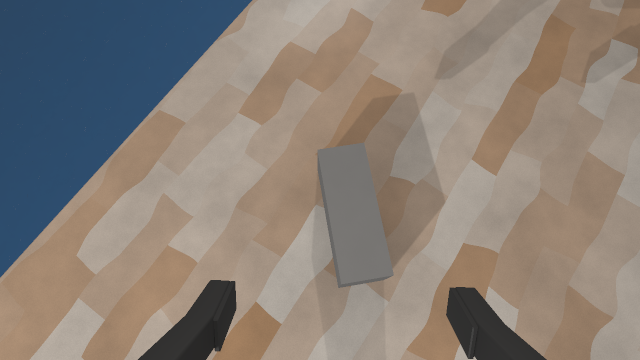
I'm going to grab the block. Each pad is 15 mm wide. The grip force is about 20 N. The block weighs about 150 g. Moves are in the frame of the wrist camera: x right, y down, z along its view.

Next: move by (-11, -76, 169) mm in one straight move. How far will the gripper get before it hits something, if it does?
About 171 mm

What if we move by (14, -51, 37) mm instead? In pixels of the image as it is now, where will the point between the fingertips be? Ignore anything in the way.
(363, 187)

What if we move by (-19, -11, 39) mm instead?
(303, 256)

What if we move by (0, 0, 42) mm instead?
(337, 274)

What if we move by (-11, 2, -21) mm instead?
(318, 320)

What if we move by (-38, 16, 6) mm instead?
(262, 326)

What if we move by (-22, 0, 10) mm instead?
(294, 291)

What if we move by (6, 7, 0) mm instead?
(354, 313)

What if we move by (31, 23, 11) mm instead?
(403, 338)
